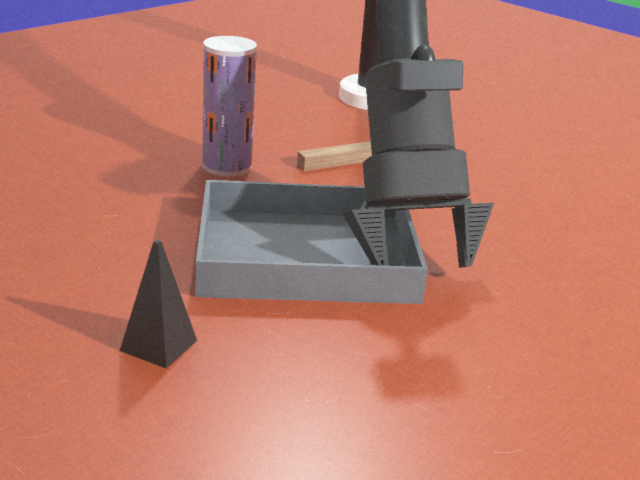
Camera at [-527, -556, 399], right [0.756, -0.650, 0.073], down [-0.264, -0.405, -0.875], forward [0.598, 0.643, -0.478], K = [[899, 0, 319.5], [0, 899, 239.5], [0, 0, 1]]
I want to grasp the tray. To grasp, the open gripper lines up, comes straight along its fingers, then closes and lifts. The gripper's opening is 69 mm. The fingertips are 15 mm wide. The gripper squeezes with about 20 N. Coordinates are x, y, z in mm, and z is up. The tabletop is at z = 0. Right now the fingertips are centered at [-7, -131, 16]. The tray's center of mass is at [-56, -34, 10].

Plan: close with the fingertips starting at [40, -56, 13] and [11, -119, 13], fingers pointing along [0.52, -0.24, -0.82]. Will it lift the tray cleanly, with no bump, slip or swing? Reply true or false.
false
